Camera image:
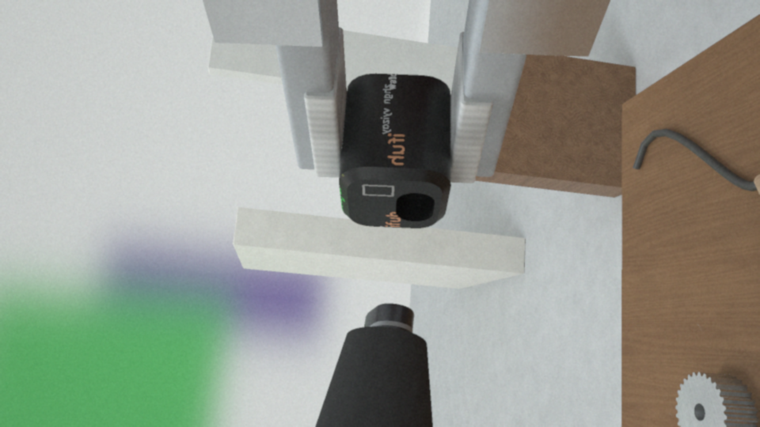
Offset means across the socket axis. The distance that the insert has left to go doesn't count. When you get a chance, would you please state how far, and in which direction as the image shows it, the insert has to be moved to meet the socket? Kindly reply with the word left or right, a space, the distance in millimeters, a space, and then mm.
right 5.1 mm
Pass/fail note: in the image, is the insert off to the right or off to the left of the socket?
Off to the left
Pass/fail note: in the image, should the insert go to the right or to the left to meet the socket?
To the right
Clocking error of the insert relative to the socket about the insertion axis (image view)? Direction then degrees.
CW 23 deg
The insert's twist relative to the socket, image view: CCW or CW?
CW
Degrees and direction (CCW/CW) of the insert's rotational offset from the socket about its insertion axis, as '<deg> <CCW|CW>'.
23 CW
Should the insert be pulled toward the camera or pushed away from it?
pushed
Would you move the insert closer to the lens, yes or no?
No
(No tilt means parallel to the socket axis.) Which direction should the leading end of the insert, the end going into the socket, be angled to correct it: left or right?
left
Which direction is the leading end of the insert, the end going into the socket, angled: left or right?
right
